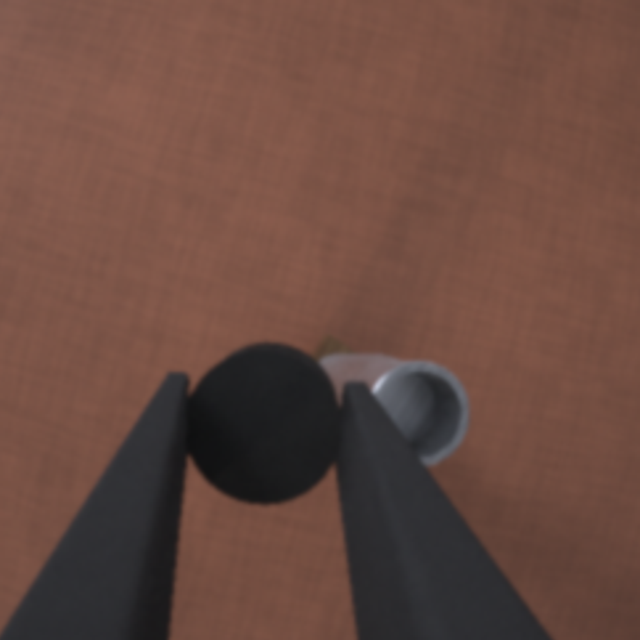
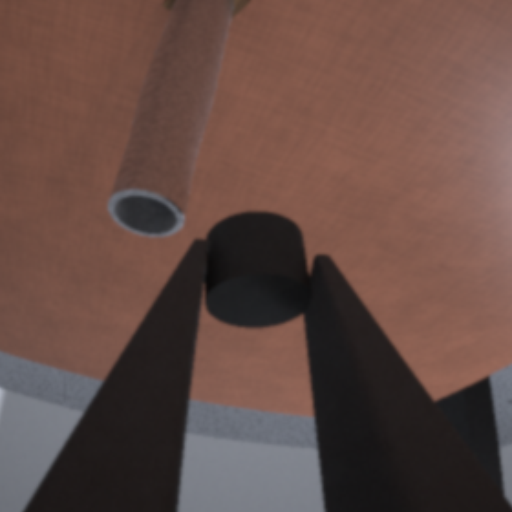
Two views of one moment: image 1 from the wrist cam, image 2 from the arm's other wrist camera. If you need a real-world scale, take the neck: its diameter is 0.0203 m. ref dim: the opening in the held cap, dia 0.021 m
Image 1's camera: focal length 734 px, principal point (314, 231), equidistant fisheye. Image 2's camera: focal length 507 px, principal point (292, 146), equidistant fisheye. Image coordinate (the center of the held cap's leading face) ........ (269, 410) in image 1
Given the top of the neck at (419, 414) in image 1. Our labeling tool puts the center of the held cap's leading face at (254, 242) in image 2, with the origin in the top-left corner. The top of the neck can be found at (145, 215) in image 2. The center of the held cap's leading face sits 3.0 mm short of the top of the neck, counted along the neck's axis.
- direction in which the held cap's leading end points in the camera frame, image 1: [0.01, 0.07, 1.00]

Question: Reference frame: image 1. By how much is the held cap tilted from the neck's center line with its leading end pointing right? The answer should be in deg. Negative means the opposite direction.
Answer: 7
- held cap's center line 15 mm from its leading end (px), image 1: (263, 426)
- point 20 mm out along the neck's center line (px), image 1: (450, 424)
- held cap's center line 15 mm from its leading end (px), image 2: (258, 292)
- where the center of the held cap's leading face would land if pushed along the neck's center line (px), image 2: (255, 232)

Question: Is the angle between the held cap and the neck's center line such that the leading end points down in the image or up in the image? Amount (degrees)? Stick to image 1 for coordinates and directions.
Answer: up, 5 degrees

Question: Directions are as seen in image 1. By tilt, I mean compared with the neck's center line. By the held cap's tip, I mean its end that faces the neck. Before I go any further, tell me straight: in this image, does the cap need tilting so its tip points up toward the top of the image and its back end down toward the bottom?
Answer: No
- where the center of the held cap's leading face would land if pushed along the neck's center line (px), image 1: (268, 409)

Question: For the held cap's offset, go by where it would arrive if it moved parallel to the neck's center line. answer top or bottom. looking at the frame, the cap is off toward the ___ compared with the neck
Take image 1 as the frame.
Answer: top

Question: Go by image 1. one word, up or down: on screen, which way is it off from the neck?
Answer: up
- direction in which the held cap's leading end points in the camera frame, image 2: [-0.10, -0.66, 0.74]

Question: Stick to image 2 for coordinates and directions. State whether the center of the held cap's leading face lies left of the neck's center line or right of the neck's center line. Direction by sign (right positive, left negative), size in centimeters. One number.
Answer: 2.84

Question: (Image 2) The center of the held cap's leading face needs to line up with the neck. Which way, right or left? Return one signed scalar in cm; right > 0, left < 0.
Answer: -2.84
